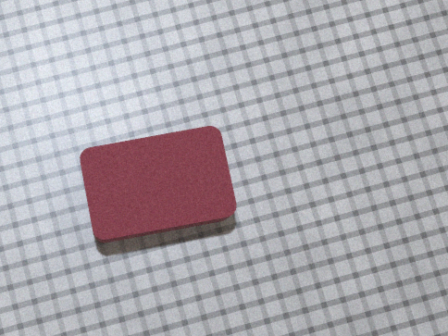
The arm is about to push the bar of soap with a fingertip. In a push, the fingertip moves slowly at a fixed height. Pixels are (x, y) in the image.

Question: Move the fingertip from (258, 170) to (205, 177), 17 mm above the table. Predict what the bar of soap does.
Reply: It slides along with almost no turn.
